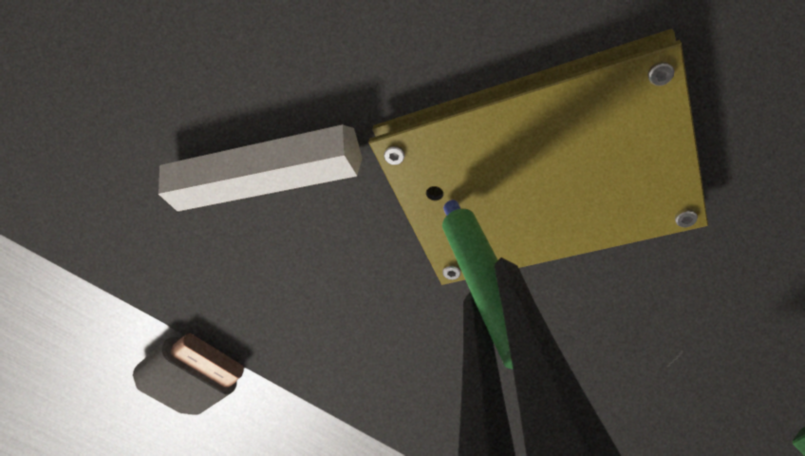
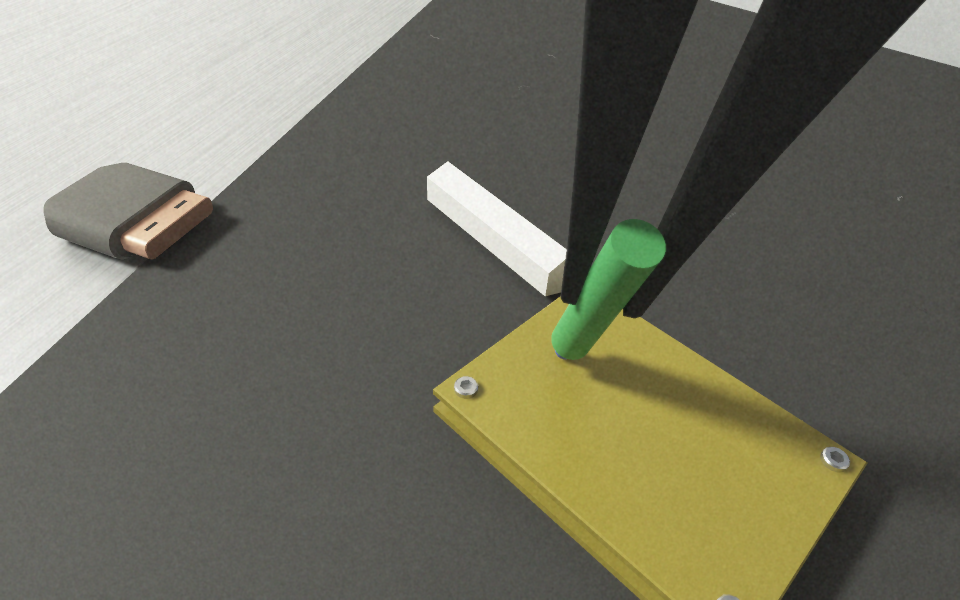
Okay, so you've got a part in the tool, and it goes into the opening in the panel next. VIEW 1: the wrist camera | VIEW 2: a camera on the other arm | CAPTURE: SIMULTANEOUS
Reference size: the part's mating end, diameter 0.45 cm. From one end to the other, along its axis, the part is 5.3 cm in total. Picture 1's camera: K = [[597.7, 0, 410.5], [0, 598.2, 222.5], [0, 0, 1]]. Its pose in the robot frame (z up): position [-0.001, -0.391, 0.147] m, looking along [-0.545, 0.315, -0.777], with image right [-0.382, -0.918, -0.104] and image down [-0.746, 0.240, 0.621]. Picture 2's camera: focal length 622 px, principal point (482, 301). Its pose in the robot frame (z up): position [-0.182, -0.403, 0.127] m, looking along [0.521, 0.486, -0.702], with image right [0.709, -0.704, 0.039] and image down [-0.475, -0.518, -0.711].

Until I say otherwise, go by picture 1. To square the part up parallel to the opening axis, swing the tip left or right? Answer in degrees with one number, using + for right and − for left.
+21
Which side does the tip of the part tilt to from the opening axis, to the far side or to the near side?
Near side
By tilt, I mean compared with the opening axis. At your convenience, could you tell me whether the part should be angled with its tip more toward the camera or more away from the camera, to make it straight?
Away
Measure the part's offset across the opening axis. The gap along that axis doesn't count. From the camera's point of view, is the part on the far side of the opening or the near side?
The far side
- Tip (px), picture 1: (450, 205)
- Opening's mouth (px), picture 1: (434, 193)
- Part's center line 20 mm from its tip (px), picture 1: (474, 253)
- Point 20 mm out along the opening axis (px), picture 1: (429, 238)
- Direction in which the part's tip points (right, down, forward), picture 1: [-0.25, -0.64, 0.72]
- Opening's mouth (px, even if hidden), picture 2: (564, 339)
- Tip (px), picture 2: (563, 351)
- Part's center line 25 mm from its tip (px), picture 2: (592, 309)
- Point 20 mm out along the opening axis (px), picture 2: (575, 281)
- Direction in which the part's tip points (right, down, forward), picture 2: [-0.12, 0.42, 0.90]
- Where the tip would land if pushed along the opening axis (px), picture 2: (563, 355)
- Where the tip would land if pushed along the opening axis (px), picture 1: (451, 202)
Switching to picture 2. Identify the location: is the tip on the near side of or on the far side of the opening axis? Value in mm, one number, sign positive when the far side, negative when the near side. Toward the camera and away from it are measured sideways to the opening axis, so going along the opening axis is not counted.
-5.5
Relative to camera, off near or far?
Near
